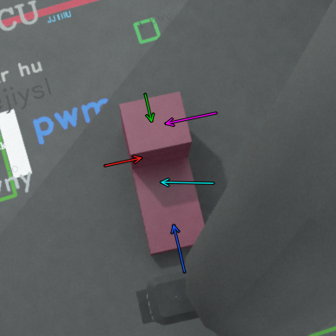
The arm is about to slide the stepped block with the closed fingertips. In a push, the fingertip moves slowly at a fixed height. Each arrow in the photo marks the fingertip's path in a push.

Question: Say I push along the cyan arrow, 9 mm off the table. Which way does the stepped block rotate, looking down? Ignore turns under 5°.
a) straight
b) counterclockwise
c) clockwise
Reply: c
